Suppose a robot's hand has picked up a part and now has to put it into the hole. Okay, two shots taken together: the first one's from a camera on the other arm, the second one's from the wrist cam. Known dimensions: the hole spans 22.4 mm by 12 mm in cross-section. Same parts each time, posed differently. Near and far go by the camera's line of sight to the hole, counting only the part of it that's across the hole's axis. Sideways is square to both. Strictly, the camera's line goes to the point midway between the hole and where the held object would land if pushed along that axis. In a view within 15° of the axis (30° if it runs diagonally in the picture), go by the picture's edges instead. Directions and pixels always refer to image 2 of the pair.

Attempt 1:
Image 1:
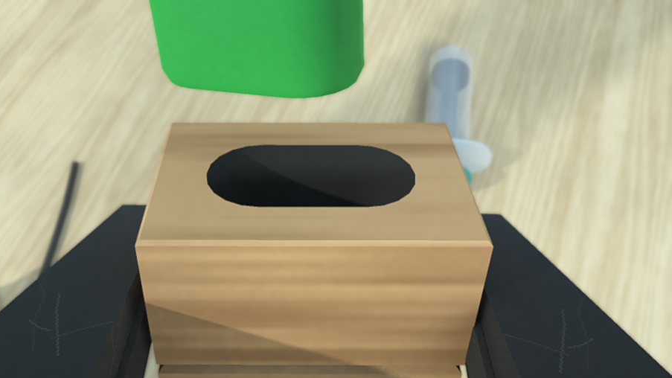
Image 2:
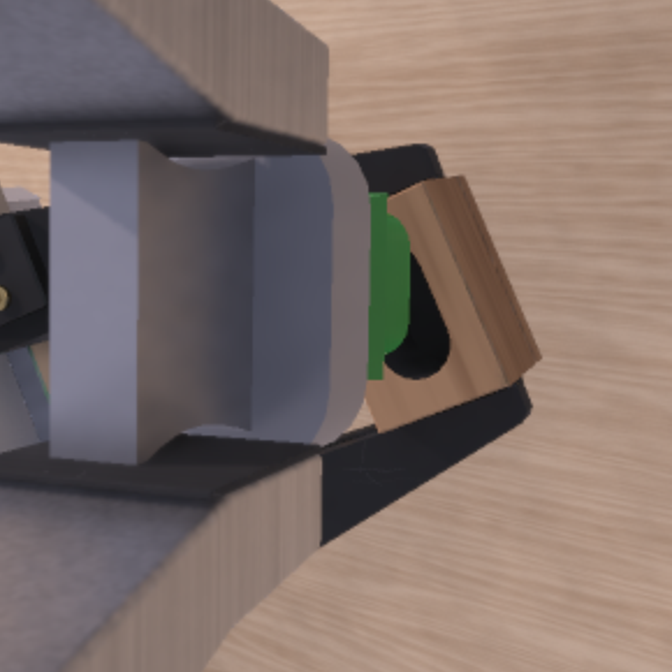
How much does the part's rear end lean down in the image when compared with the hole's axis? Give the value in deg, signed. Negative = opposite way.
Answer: -5

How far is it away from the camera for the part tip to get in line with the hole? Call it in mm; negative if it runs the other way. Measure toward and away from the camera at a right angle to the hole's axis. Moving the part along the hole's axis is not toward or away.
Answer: 2.2

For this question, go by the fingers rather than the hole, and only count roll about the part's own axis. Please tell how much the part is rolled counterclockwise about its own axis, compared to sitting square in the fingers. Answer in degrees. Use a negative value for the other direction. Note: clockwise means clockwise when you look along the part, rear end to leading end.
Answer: 0

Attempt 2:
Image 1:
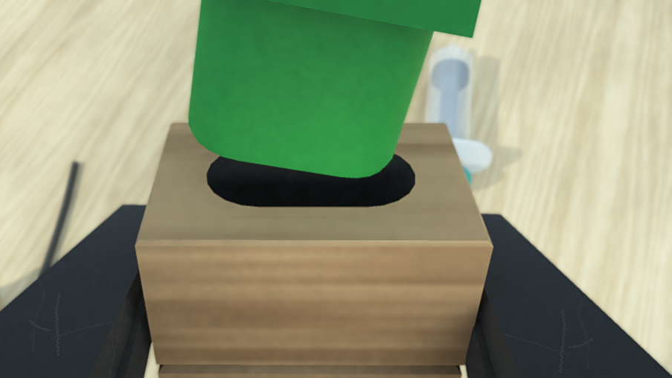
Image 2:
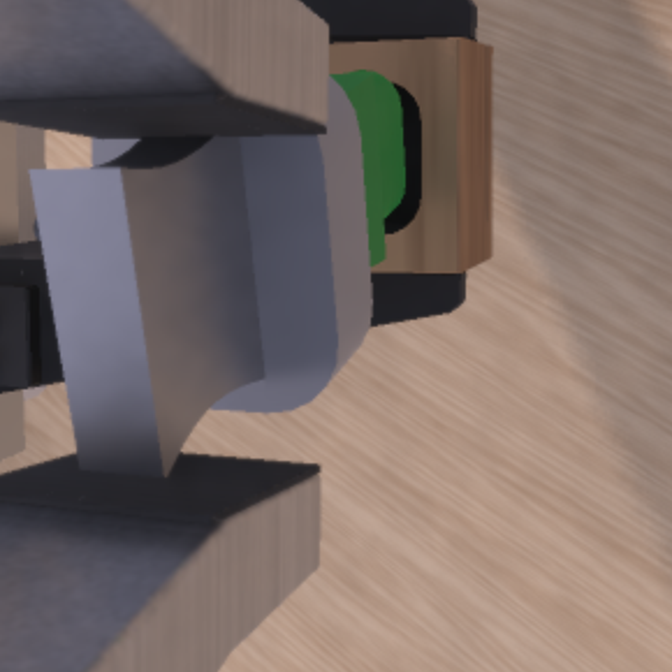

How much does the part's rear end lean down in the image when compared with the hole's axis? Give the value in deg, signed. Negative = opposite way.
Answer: 11

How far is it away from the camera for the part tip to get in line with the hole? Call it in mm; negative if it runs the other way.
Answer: -0.5

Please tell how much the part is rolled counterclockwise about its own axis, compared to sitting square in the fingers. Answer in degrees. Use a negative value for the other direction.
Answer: 0

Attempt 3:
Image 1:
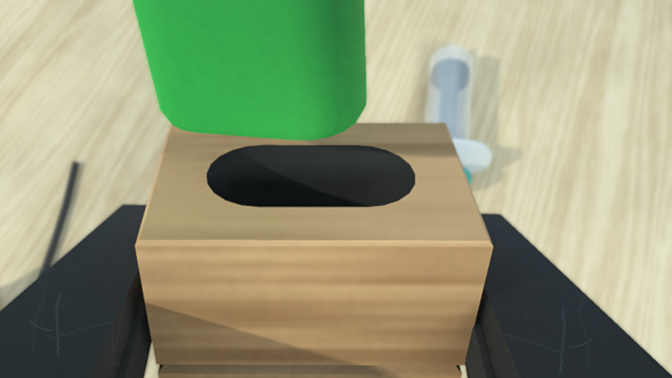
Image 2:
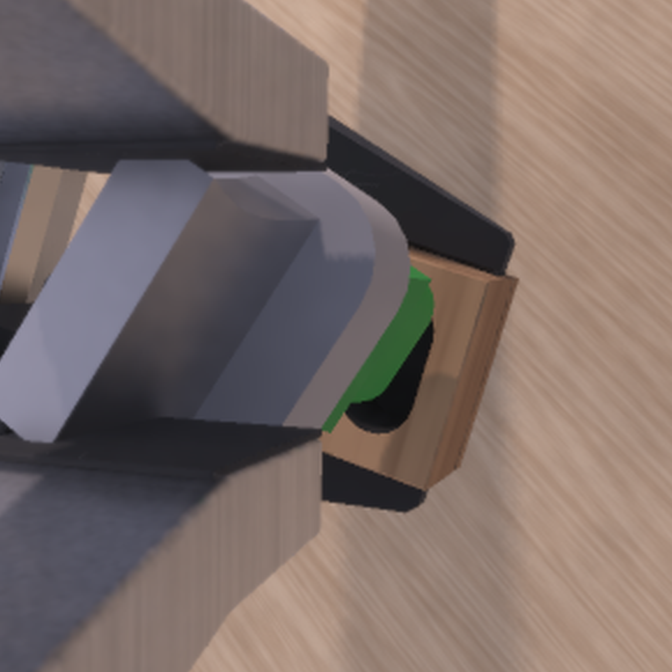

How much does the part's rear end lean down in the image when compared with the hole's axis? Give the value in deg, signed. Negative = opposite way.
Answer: -6

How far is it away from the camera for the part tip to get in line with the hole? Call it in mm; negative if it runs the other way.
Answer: 2.7

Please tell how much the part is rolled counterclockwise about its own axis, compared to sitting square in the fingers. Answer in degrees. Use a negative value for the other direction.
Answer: -32
